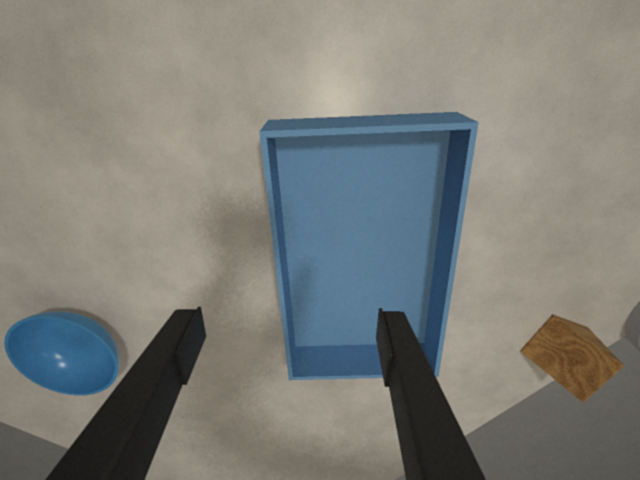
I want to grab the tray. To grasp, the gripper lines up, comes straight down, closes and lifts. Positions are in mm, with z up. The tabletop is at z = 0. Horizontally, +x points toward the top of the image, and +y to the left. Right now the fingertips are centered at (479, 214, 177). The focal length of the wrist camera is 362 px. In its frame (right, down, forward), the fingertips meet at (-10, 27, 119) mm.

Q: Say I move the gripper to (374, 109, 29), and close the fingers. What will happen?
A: It's held firmly, and lifts cleanly.

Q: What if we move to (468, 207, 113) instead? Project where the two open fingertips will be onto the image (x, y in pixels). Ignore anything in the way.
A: (257, 251) and (372, 252)

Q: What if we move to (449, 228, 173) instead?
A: (182, 374) and (333, 376)

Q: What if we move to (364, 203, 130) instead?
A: (274, 418) and (370, 419)

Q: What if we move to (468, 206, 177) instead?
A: (231, 344) and (397, 346)

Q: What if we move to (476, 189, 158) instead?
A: (285, 293) and (435, 295)

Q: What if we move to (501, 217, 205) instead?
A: (143, 326) and (389, 328)

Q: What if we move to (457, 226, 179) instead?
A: (178, 373) and (340, 374)

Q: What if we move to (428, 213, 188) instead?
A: (219, 449) and (374, 451)
